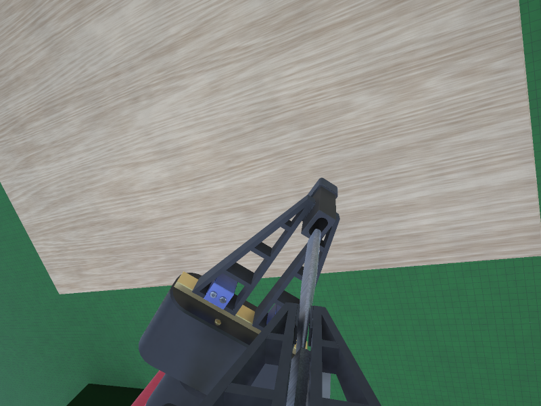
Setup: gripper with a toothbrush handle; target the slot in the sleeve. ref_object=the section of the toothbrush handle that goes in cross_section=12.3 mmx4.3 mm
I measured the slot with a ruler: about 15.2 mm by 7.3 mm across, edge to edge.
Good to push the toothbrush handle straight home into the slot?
Not yet. Turn the toothbrush handle 7 deg clockwise, as seen from its rear end. Shift the toothbrush handle 0.18 cm right and 0.27 cm towards the camera. Then slide it straight in.
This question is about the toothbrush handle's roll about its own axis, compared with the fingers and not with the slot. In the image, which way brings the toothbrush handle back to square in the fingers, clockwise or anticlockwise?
anticlockwise
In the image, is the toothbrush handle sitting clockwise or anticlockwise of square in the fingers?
clockwise
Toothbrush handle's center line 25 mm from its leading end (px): (311, 258)
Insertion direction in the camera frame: [0.17, -0.44, 0.88]
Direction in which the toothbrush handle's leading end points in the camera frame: [0.18, -0.45, 0.87]
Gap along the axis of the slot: 0.30 cm
